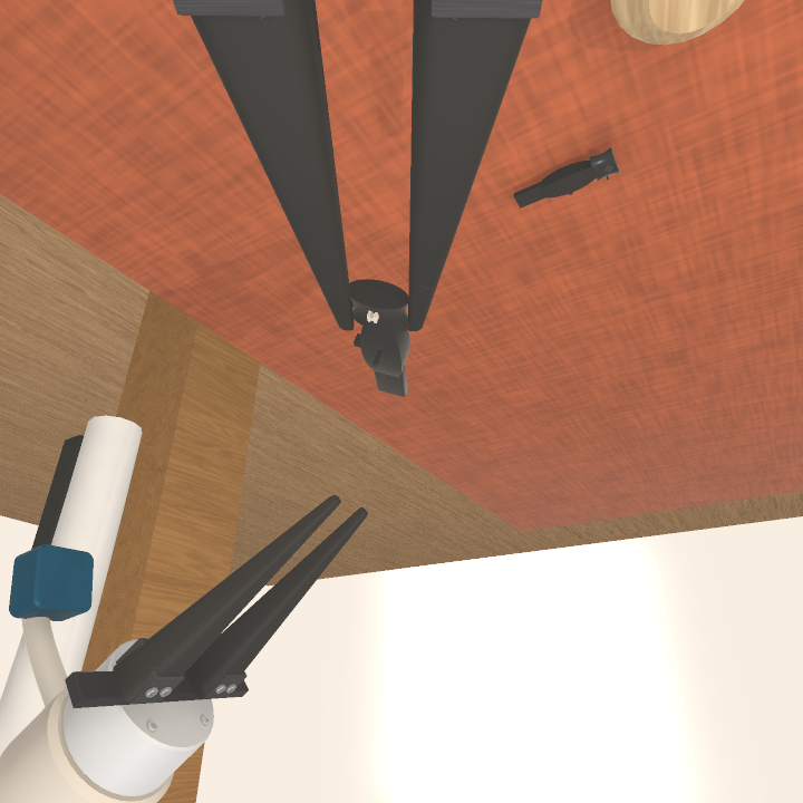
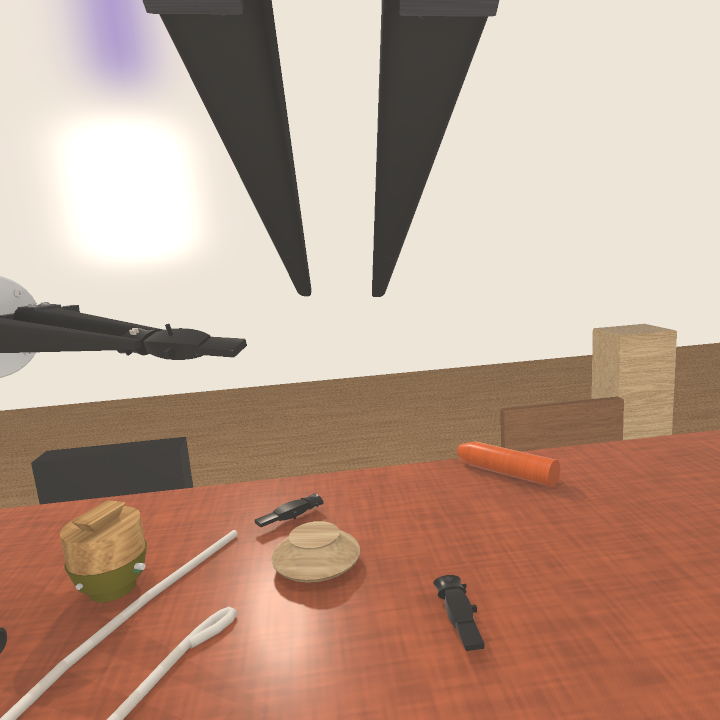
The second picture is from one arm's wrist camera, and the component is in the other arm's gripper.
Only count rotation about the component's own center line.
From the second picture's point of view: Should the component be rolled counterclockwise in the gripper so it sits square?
No
